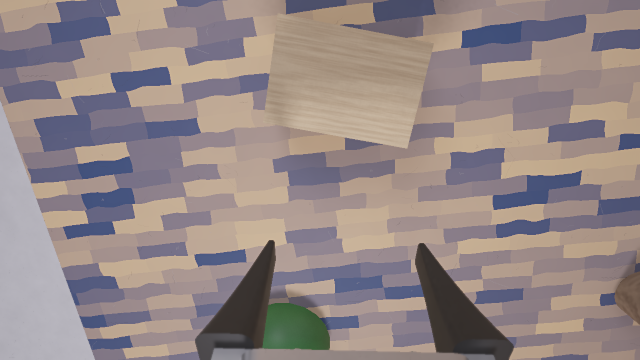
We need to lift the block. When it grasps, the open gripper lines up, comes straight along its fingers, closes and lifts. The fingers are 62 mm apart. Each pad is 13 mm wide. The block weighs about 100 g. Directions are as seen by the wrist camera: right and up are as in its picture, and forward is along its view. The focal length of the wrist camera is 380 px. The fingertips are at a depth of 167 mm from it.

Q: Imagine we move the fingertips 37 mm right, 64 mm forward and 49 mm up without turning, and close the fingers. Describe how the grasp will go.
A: The fingers miss it, and close on air.

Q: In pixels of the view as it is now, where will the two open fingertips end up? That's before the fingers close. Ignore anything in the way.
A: [347, 150] and [450, 152]

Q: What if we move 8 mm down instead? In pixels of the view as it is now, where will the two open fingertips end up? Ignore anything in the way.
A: [275, 268] and [416, 271]

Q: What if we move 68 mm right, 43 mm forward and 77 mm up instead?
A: [406, 96] and [519, 98]

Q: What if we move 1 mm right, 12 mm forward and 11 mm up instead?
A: [280, 222] and [412, 225]

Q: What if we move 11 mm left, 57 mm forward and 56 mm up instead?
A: [268, 136] and [373, 138]

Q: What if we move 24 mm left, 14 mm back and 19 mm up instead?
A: [211, 209] and [365, 212]

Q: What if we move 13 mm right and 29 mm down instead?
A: [305, 315] and [446, 318]

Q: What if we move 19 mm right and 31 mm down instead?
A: [318, 320] and [459, 323]

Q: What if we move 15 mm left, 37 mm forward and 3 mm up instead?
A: [256, 231] and [371, 234]
